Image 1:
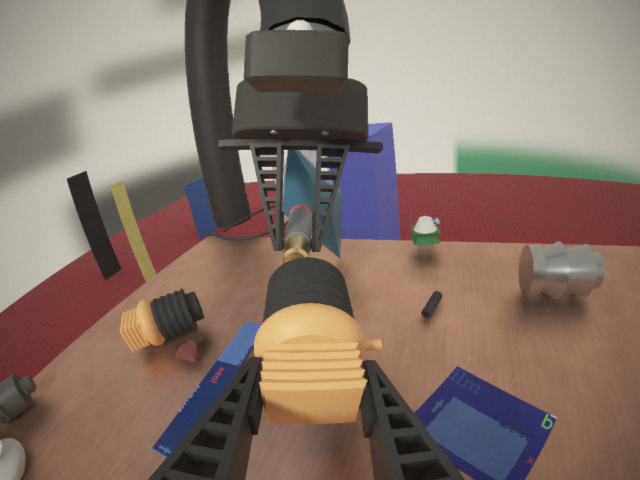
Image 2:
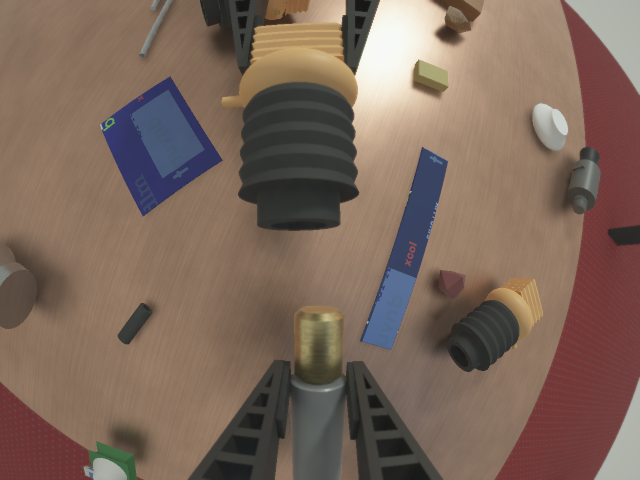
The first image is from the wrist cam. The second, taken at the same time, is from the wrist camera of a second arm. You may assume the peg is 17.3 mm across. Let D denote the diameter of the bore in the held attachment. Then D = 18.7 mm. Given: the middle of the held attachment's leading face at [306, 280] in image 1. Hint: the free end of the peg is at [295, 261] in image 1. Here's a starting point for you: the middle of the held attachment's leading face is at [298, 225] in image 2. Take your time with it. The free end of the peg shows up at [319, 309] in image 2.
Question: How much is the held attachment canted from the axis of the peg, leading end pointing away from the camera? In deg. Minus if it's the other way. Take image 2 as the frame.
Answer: -4
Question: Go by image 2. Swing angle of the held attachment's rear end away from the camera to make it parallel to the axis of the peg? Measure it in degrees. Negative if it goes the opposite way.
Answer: -4
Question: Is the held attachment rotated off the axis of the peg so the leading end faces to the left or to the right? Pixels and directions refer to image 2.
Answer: Right
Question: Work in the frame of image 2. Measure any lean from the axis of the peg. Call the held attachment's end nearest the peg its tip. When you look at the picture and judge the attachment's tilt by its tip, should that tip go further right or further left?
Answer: The tip should go further left.
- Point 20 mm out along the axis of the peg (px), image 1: [294, 276]
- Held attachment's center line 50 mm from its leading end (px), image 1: [309, 348]
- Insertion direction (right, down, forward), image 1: [-0.03, -0.37, 0.93]
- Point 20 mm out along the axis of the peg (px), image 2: [320, 251]
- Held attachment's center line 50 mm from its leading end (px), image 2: [298, 95]
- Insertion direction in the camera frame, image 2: [-0.01, 1.00, -0.02]
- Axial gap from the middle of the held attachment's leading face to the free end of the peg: 28.3 mm
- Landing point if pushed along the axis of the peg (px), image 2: [297, 310]
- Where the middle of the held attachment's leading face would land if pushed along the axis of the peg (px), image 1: [307, 258]
